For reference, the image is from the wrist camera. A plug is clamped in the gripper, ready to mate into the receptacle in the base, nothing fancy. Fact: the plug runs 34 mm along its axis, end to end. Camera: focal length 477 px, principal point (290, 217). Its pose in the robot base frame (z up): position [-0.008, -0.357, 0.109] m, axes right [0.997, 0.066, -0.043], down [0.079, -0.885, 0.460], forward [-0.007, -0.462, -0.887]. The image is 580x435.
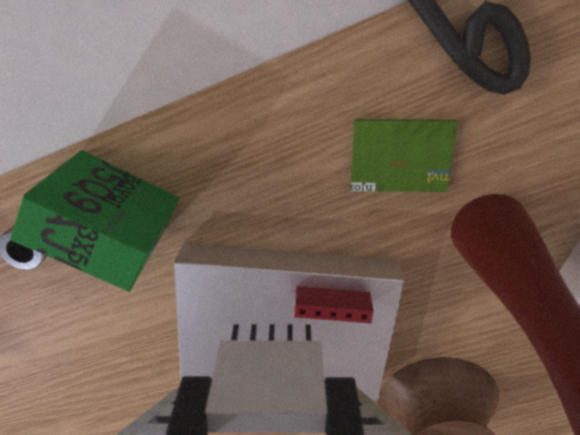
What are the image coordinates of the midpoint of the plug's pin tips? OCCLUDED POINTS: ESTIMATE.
(272, 326)
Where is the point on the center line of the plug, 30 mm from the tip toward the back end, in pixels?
(267, 408)
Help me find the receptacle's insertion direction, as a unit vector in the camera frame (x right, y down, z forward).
[0.04, -0.46, 0.89]
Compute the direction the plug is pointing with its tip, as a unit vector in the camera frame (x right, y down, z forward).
[0.00, -0.42, 0.91]
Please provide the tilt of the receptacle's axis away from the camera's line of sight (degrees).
39 deg
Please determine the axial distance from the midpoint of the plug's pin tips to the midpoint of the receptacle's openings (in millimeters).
18.8 mm
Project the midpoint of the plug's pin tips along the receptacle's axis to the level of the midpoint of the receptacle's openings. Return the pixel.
(276, 287)
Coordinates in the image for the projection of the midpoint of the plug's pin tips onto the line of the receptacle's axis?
(336, 356)
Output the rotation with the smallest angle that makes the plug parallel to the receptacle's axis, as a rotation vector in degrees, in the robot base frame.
[3, -2, 0]
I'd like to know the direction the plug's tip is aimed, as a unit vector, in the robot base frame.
[-0.04, -0.05, -1.00]
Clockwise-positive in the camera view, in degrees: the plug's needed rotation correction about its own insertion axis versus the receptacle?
4°
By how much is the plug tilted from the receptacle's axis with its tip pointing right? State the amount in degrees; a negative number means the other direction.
-2
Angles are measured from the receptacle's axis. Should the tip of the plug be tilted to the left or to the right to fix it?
The tip should be tilted to the right.
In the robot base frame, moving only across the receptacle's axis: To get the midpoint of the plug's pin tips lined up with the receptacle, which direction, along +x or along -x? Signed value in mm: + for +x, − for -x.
+19.2
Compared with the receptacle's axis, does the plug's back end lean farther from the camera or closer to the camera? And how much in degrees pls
closer, 3 deg
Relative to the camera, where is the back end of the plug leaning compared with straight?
Toward the camera
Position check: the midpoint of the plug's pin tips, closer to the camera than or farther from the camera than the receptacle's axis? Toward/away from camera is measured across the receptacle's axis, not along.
closer
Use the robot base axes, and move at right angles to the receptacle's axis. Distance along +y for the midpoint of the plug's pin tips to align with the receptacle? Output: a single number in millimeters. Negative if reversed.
-9.3
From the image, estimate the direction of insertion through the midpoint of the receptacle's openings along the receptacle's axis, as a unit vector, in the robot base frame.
[0.00, 0.00, -1.00]
